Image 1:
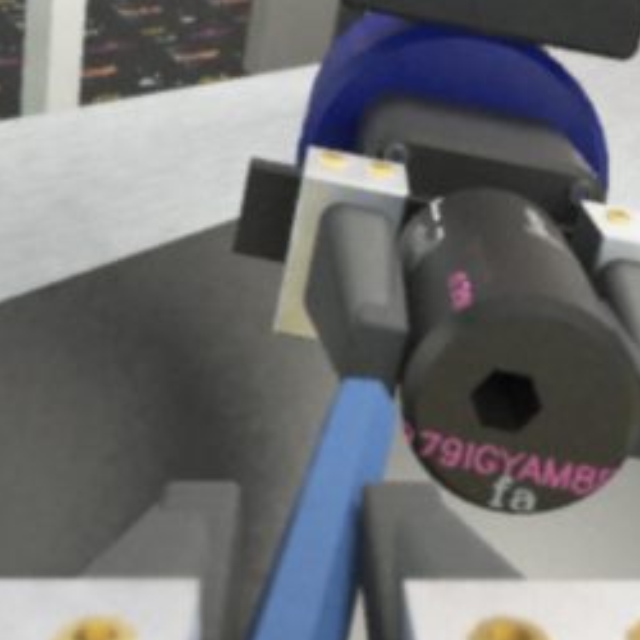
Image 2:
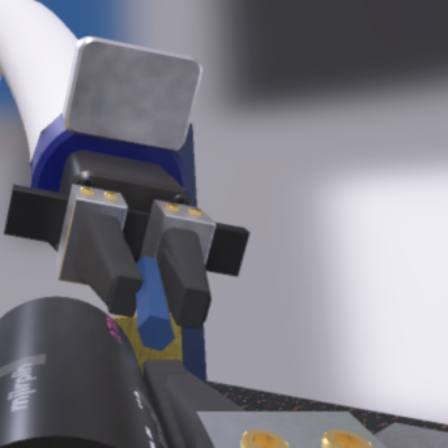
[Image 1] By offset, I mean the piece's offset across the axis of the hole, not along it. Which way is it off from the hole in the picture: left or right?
Left
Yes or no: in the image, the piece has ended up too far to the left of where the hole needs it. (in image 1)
Yes
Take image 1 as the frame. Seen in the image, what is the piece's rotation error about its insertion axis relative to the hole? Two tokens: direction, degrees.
anticlockwise 11
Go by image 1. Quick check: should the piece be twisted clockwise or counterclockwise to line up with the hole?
clockwise
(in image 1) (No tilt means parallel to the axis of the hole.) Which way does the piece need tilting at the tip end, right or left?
Left
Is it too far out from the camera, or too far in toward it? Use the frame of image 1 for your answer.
Too far in toward the camera, 8.0 mm.
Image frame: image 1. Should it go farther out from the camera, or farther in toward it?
Farther out from the camera, 8.0 mm.
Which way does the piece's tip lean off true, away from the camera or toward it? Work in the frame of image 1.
Away
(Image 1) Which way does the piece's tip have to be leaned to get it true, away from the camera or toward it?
Toward
